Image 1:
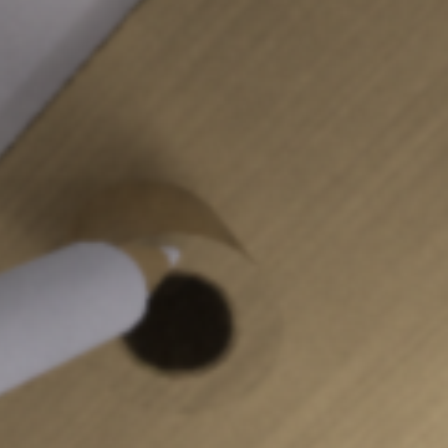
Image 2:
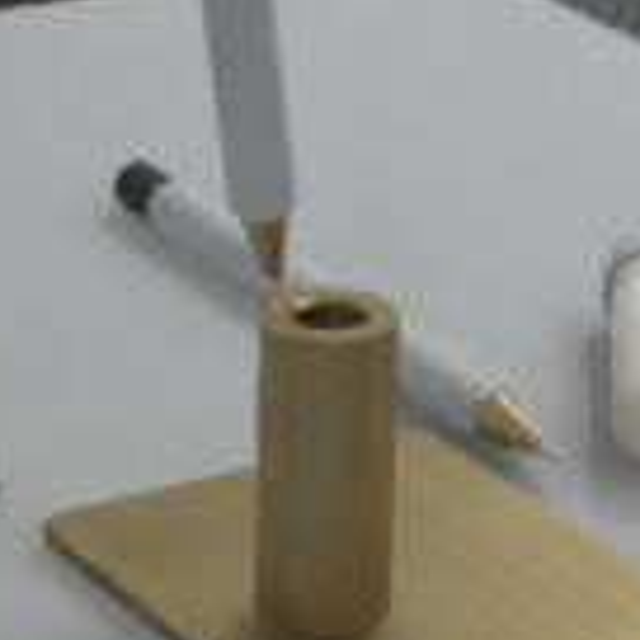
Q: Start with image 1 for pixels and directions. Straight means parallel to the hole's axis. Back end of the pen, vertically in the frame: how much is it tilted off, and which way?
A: 4°, down
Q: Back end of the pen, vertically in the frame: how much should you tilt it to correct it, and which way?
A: 4°, up
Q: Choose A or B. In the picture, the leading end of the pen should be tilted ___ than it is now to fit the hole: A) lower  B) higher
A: A
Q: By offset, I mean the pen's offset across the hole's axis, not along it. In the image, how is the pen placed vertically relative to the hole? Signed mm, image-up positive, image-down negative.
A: +7.3 mm
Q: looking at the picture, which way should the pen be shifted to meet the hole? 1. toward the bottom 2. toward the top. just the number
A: 1
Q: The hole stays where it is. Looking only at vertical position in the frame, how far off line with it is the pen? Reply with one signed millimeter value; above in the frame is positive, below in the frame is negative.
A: +7.3 mm
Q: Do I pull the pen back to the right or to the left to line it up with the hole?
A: right
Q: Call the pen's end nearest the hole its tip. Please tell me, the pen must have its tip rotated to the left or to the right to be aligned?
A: To the left.
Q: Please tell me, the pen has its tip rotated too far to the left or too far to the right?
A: Too far to the right.
